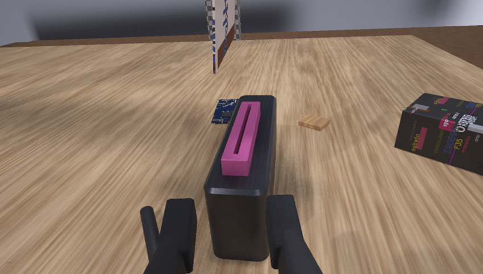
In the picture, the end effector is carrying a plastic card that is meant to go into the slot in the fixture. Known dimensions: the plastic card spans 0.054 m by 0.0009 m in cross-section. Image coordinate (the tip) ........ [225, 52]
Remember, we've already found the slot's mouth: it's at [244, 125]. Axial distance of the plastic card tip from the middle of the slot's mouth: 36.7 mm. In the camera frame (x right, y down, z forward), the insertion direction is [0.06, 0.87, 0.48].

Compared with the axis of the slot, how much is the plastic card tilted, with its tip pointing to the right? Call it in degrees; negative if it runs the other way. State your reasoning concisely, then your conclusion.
Tip at [225, 52]
20 mm back along its center line: [226, 4]
If it were straight, that would be at [221, 4]
The difference has a component of 4.5 px to the right
At about 2.39 px/mm, that's 4.5 / 2.39 = 1.9 mm
Its upper end leans asin(1.9 / 20) = 5° that way, so its tip points to the left
Answer: -5
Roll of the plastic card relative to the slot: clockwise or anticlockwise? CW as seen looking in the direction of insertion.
Anticlockwise
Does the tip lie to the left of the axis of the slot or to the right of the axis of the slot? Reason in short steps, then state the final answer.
Tip at [225, 52], slot at [244, 125]
Gap along the axis ≈ 36.7 mm
Pushed straight in, it lands at [231, 124]
Its miss has a component of 12.4 px to the left
Scale that way ≈ 1.94 px/mm
Offset = 12.4 / 1.94 = 6.4 mm
Answer: Left
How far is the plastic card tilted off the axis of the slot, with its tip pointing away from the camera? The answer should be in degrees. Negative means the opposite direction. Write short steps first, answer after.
If it were straight, the plastic card would be seen about 78° from end-on
It's seen about 73° from end-on
Its upper end leans 78 - 73 = 5° nearer to the camera, so its tip points further from the camera
Answer: 5
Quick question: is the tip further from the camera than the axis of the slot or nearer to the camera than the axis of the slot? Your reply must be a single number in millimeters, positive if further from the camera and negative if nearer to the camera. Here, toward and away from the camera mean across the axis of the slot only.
1.1
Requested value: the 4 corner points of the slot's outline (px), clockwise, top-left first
[248, 104], [251, 104], [238, 153], [233, 153]
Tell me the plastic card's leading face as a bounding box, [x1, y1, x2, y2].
[213, 37, 234, 73]
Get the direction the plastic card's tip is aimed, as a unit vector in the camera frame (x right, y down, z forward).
[-0.04, 0.83, 0.55]
